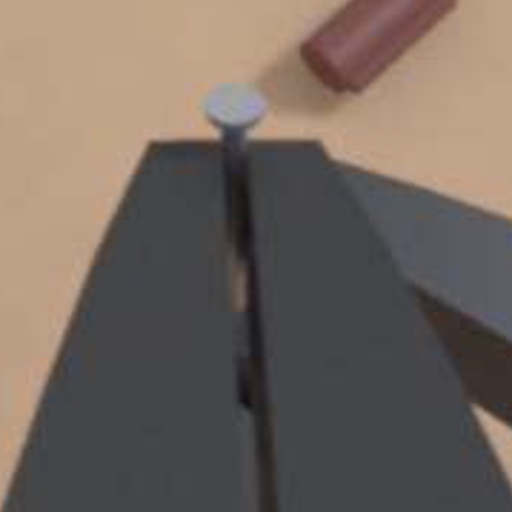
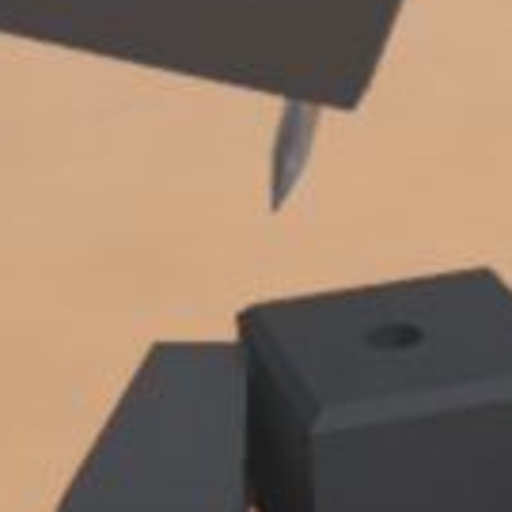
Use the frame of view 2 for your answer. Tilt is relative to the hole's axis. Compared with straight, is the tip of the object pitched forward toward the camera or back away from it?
The tip is pitched forward toward the camera.

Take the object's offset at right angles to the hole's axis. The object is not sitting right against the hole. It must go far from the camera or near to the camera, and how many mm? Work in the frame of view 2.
Far from the camera, by 3.6 mm.

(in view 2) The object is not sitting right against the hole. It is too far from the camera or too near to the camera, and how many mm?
Too near to the camera, by 3.6 mm.

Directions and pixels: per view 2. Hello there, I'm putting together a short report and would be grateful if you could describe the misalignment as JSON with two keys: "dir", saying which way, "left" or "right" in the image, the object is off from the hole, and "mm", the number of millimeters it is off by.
{"dir": "left", "mm": 7.3}

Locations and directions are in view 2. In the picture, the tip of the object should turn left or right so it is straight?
right
